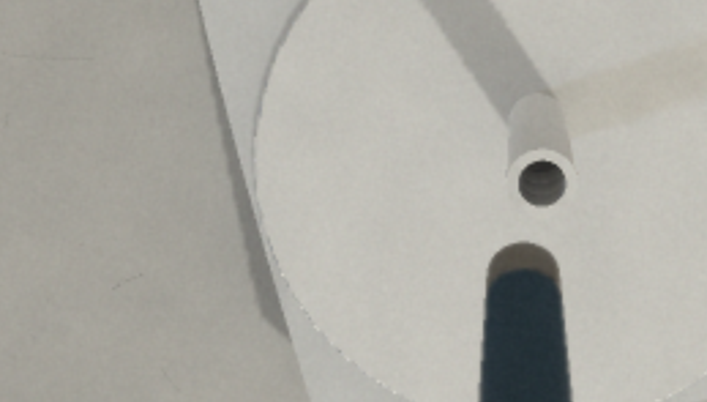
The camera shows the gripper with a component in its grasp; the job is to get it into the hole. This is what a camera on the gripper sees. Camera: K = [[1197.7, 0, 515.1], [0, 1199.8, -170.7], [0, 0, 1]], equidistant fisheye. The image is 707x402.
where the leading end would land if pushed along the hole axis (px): [521, 127]
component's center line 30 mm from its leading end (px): [525, 381]
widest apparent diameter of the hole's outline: 48 px
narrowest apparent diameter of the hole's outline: 46 px
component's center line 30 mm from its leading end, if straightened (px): [524, 369]
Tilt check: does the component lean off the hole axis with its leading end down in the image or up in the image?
up
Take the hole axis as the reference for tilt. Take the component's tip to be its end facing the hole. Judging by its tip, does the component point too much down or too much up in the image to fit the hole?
up
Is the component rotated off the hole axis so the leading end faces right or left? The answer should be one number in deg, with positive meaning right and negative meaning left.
0
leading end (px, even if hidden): [523, 272]
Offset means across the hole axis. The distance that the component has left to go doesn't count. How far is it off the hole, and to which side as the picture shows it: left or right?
3.9 mm to the left
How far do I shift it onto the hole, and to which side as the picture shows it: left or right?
3.9 mm to the right
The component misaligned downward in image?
No
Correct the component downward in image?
Yes
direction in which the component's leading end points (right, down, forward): [0.00, 0.00, 1.00]
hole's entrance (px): [542, 183]
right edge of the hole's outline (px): [566, 183]
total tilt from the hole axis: 2°
